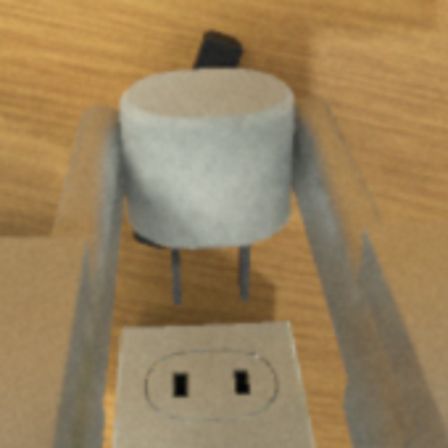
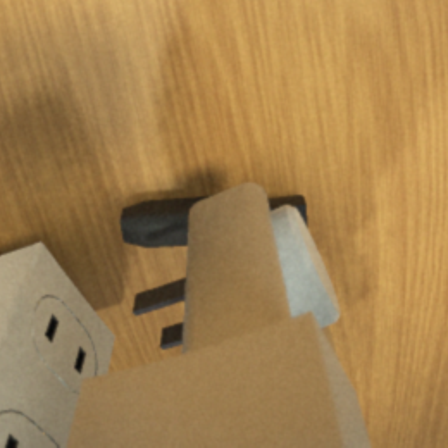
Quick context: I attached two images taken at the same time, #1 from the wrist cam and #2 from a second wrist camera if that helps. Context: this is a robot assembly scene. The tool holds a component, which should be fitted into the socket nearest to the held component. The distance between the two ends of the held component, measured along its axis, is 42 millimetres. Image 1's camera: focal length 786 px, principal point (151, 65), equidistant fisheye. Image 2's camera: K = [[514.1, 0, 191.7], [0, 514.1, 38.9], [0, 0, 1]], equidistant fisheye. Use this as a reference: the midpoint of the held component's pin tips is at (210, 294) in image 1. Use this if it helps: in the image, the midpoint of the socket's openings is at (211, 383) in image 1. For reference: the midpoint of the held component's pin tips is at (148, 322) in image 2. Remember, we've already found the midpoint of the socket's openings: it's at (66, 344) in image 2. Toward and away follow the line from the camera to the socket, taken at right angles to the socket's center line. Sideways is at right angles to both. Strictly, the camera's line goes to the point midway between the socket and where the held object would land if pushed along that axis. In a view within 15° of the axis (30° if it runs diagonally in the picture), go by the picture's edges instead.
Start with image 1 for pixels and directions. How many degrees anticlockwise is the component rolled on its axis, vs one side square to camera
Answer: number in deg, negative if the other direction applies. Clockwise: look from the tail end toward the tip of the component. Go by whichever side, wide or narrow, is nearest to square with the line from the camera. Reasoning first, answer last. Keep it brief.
Across its tip, its midline runs from (173, 295) to (247, 292)
Square to the camera, that would run from (173, 294) to (247, 293)
So it's rolled about 2° anticlockwise
=> 2
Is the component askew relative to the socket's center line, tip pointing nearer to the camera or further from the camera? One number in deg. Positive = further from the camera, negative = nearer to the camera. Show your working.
Tip at (210, 294)
30 mm back along its center line: (208, 154)
If it were straight, that would be at (208, 153)
The difference has a component of 0.4 px nearer to the camera
At about 2.56 px/mm, that's 0.4 / 2.56 = 0.2 mm
Its tail end leans asin(0.2 / 30) = 0° that way
=> 0
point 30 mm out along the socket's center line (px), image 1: (210, 265)
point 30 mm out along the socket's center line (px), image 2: (173, 315)
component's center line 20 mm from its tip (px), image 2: (226, 297)
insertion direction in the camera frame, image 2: [-0.89, 0.43, 0.13]
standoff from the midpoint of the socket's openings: 23.4 mm
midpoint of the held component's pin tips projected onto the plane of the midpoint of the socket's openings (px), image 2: (66, 344)
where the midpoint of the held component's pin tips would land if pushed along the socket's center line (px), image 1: (211, 383)
